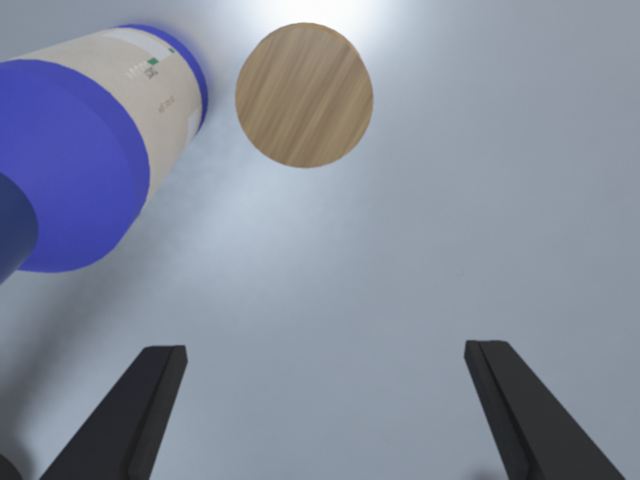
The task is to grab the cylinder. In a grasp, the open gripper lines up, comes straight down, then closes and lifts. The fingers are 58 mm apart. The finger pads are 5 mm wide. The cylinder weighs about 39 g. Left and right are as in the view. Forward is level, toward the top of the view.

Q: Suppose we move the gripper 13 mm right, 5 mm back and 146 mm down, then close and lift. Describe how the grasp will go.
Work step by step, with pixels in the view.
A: Open fingertips: [287, 153] and [413, 150]
Their height above the table: 5 mm
Way in: a finger hits the cylinder at [283, 164].
Answer: A finger hits the cylinder on the way in.

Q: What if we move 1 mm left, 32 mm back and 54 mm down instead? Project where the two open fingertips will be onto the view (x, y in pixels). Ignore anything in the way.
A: [232, 320] and [409, 317]

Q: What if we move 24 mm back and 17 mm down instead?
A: [212, 383] and [436, 380]
